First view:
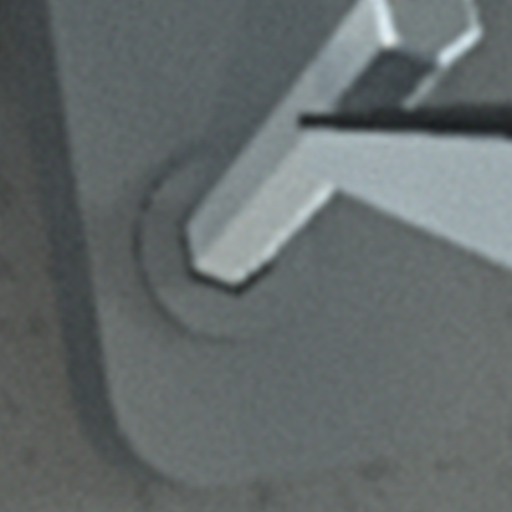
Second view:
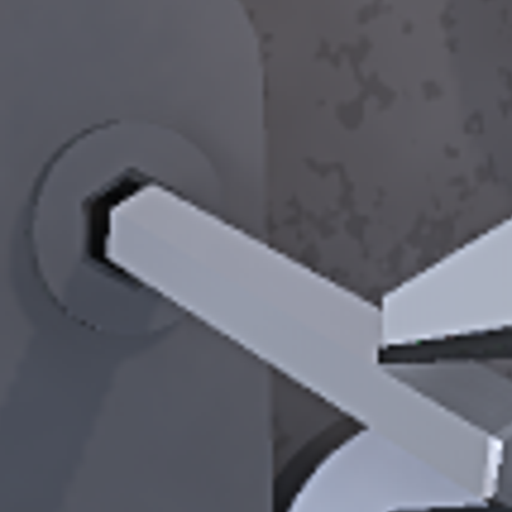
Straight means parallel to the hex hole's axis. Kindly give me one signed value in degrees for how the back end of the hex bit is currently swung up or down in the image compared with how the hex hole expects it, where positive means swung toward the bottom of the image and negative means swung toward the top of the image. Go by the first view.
-13°
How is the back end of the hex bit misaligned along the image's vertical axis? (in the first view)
Tilted up
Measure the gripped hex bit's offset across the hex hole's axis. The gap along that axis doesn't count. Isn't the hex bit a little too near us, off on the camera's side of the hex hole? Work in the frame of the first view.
Yes
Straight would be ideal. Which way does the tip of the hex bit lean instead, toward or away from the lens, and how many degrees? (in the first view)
Away from the lens, 2°
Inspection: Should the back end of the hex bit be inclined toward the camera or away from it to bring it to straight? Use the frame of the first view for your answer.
The back end should be inclined 2° away from the camera.
